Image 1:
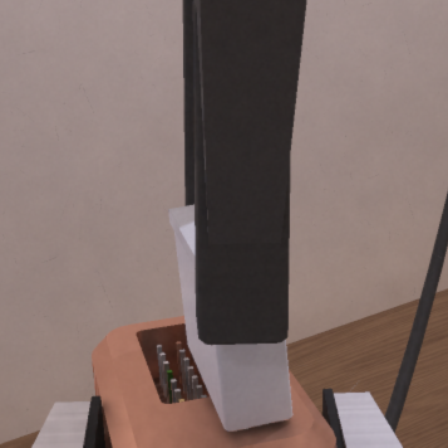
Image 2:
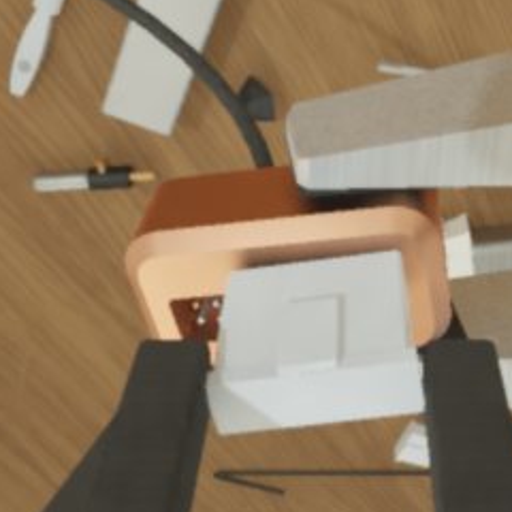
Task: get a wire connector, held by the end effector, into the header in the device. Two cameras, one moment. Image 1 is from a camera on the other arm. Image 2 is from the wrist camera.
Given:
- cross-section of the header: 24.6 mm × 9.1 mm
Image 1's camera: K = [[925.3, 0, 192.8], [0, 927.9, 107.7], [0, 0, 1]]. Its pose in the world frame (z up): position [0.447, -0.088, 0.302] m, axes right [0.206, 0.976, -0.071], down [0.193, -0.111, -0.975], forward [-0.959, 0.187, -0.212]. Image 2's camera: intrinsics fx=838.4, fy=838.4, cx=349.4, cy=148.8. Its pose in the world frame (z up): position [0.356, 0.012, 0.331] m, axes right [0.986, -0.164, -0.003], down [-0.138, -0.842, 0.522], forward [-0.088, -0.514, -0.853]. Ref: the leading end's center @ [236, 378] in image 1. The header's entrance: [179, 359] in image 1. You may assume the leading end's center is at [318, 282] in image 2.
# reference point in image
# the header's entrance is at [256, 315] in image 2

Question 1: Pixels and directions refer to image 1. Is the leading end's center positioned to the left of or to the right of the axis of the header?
Right

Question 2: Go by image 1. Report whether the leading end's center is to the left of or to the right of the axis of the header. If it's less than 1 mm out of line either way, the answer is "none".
Right

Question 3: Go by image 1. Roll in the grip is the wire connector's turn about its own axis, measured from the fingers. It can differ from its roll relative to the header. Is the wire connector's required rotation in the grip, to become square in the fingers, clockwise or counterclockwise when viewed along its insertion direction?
Clockwise

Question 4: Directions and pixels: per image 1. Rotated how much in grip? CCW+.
+9°

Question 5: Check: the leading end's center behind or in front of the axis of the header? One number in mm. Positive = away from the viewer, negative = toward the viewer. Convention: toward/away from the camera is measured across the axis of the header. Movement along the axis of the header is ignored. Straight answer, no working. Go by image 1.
-9.2

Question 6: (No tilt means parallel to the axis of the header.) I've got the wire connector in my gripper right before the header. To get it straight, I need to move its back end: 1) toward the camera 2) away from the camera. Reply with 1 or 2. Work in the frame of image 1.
2

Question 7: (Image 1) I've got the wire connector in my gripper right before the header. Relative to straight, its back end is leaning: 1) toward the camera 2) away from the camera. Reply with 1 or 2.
1

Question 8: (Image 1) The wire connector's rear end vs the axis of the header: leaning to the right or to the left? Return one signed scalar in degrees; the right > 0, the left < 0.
-1
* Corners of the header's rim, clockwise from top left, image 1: [134, 331], [193, 321], [231, 392], [162, 405]
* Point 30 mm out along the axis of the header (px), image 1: [159, 152]
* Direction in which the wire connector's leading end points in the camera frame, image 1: [0.11, 0.97, 0.23]
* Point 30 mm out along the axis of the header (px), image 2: [219, 497]
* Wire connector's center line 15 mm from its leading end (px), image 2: [316, 365]
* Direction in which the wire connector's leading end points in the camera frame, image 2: [-0.01, -0.55, 0.83]
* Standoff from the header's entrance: 0.9 mm
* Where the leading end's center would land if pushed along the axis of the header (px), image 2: [319, 278]
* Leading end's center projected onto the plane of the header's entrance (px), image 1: [236, 384]

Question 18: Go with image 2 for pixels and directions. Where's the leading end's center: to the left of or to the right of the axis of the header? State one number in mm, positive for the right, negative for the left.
8.0
